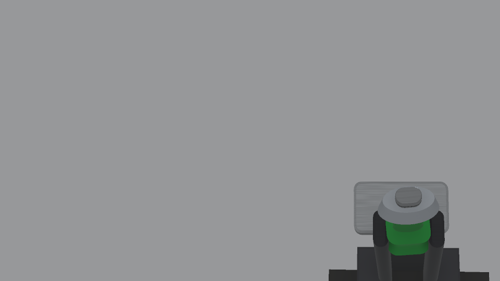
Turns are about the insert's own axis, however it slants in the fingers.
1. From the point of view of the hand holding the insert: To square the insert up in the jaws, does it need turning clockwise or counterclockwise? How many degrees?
5° counterclockwise

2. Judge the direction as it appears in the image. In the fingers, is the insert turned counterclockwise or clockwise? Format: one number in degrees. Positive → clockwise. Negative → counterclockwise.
-5
